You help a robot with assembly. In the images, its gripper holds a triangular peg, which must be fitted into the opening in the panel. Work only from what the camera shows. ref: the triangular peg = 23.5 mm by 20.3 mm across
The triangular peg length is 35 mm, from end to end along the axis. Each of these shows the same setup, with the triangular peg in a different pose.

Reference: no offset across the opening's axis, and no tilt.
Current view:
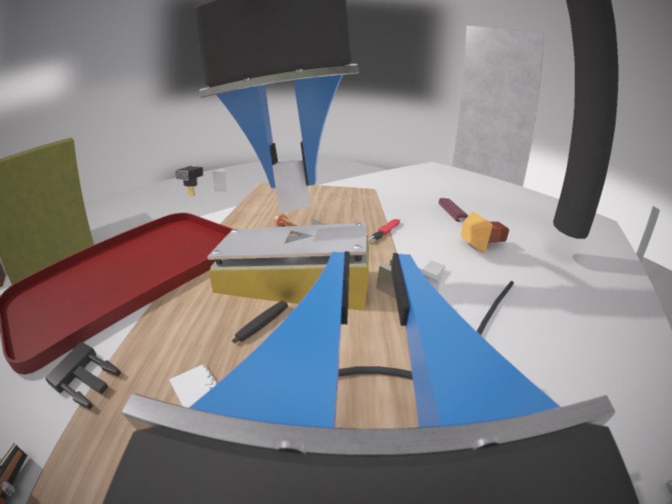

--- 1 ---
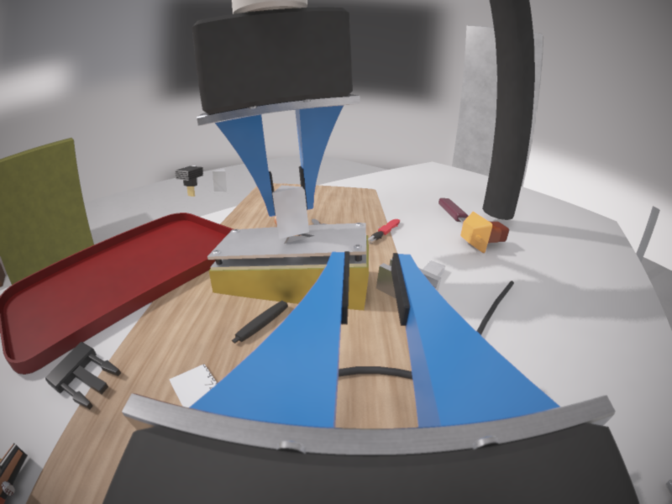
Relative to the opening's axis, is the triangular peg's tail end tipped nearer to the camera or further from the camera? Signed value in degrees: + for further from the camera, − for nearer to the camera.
+2
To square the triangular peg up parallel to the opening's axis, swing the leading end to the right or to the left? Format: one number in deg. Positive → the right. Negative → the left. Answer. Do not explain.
+1
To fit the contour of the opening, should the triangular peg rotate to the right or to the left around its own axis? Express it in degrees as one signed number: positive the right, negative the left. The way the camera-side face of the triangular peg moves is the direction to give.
+1
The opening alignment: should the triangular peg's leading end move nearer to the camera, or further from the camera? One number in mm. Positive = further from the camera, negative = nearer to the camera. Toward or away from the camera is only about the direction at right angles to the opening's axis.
+2.1
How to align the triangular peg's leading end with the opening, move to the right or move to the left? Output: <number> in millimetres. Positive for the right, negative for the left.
+3.1
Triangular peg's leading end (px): [291, 232]
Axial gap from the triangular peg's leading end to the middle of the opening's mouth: 4.6 mm

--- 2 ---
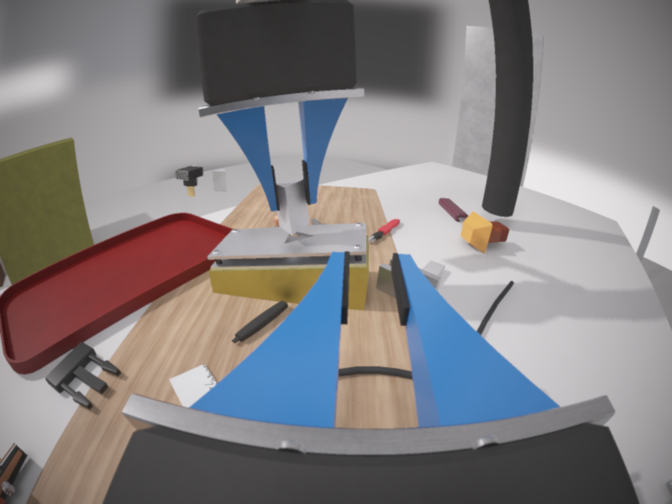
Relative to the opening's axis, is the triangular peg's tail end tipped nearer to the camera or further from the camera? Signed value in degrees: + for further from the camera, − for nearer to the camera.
0
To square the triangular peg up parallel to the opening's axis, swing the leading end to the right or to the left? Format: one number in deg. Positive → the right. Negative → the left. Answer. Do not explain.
0
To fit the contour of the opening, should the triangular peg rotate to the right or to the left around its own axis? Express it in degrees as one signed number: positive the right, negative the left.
-38
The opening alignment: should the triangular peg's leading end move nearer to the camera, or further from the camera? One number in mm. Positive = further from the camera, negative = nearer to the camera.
+5.3
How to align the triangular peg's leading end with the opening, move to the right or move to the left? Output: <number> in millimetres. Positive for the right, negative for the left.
+1.4
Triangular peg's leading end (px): [293, 228]
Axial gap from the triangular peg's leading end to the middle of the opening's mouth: 9.3 mm

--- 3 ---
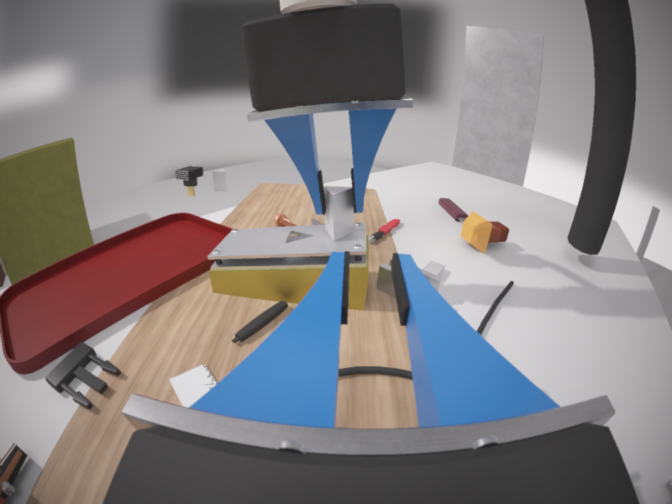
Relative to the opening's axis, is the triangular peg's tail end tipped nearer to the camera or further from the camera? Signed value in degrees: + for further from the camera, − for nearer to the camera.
-2
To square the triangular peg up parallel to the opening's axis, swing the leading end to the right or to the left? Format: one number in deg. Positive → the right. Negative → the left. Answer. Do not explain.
+3
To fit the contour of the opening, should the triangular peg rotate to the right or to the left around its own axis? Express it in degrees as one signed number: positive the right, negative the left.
-22
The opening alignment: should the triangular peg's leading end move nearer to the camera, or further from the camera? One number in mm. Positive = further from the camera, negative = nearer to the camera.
+4.6
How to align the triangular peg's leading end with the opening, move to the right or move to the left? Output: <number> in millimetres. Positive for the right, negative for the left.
-31.9
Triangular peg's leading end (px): [337, 233]
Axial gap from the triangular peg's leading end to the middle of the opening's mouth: 0.7 mm

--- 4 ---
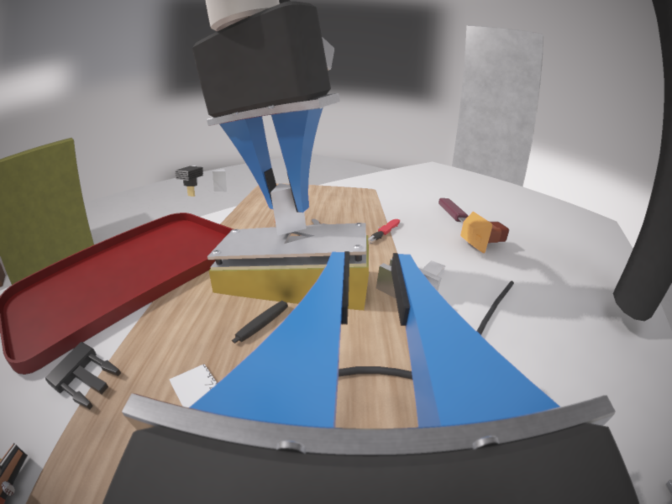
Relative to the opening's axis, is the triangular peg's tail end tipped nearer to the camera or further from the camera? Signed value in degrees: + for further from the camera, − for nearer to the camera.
-2
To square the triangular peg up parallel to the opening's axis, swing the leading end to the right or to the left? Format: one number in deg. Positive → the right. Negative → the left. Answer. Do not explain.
+1
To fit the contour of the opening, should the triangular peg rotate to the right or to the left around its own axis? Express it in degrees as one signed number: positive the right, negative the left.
0
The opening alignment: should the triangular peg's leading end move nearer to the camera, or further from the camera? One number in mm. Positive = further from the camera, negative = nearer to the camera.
-8.4
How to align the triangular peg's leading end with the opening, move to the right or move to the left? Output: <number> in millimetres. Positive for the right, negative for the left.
+4.6
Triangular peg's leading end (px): [289, 229]
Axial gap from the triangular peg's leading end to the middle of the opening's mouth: 3.8 mm

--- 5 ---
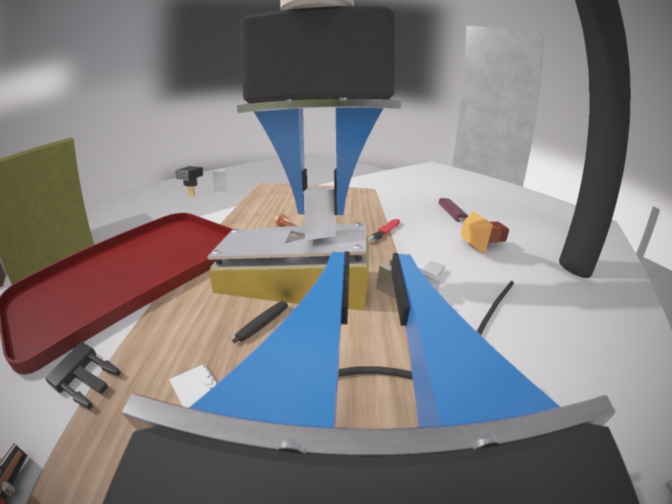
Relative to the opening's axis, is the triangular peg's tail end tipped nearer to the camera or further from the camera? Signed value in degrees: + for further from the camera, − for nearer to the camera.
+5
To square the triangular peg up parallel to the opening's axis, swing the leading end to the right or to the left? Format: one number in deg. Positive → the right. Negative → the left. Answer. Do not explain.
+5
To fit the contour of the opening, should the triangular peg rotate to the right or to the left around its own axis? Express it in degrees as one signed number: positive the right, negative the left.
0
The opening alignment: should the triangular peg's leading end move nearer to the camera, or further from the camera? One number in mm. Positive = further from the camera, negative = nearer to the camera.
+11.3
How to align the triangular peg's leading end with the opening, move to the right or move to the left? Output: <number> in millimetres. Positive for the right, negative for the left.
-15.6
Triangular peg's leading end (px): [317, 235]
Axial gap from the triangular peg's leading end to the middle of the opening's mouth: 3.3 mm

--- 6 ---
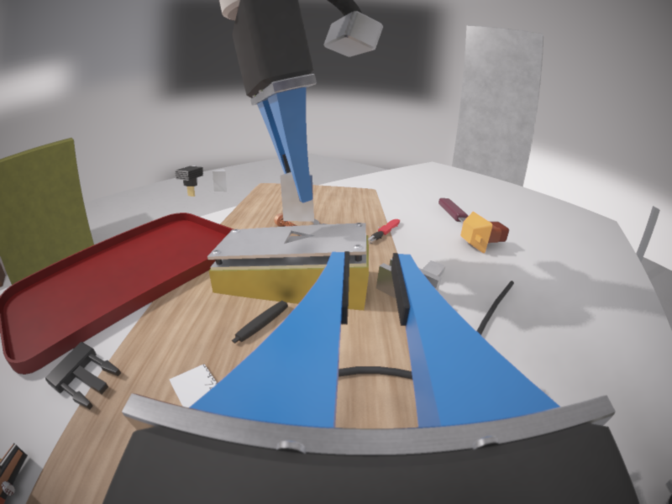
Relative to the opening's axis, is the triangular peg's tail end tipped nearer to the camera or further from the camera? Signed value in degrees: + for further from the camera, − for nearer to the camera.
-1
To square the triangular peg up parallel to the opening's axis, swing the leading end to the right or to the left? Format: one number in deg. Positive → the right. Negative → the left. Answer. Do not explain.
+4
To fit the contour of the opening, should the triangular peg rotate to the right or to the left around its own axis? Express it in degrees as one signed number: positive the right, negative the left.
+32
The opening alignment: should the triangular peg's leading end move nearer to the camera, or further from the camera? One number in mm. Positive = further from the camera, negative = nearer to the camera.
-0.8
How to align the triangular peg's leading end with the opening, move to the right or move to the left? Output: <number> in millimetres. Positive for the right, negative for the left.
-5.2
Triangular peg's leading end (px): [300, 217]
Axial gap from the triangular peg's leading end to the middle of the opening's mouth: 14.4 mm
